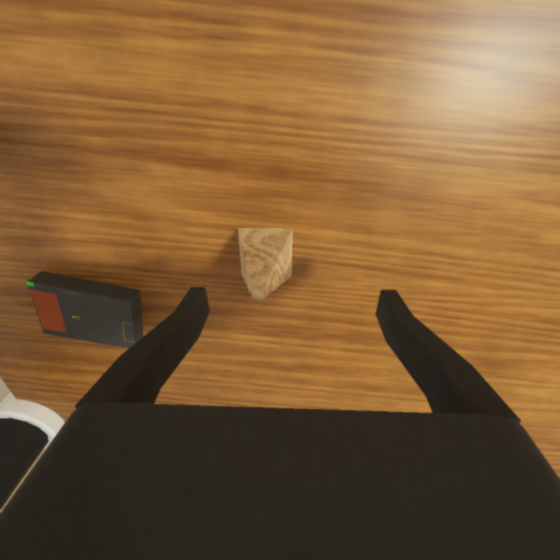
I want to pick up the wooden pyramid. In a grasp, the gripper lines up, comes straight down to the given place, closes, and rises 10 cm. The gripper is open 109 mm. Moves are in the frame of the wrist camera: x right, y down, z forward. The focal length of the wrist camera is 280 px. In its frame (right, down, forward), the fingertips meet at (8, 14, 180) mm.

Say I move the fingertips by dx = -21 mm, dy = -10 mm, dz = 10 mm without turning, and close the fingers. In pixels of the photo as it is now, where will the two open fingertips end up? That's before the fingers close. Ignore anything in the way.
(180, 284) and (340, 287)

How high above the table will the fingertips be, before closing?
58 mm

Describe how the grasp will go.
It's held firmly, and lifts cleanly.

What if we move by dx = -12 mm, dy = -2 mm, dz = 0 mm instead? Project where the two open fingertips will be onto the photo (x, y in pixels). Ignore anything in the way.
(189, 297) and (358, 300)

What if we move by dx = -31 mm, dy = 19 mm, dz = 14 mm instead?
(168, 326) and (325, 329)

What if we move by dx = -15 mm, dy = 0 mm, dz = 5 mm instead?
(187, 299) and (351, 302)

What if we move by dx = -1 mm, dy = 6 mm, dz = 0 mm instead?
(205, 309) and (375, 312)

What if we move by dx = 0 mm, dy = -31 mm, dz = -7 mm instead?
(205, 251) and (381, 252)

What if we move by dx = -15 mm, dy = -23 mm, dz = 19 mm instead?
(194, 266) and (347, 268)

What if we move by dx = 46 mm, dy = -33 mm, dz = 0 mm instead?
(278, 250) and (450, 251)

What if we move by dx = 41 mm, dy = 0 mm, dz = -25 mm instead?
(268, 303) and (468, 306)
